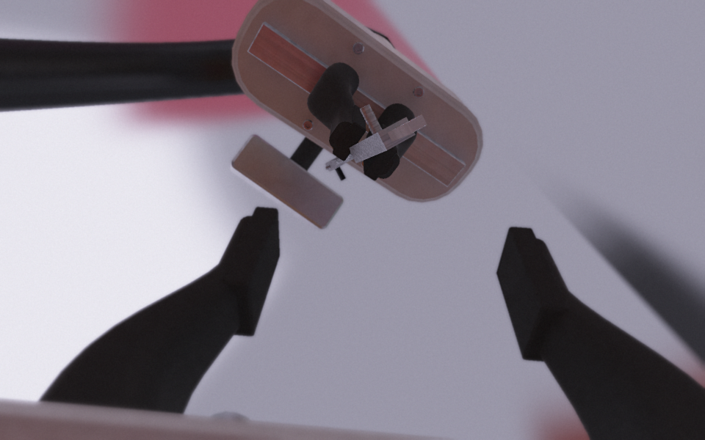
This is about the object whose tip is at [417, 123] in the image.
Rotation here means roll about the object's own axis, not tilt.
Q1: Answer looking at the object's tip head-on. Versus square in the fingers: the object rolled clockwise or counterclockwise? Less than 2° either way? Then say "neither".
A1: clockwise
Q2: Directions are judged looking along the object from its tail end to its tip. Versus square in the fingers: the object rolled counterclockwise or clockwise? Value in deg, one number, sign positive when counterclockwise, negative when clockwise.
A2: 30
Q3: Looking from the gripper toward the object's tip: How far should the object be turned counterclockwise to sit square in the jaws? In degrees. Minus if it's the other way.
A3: -30
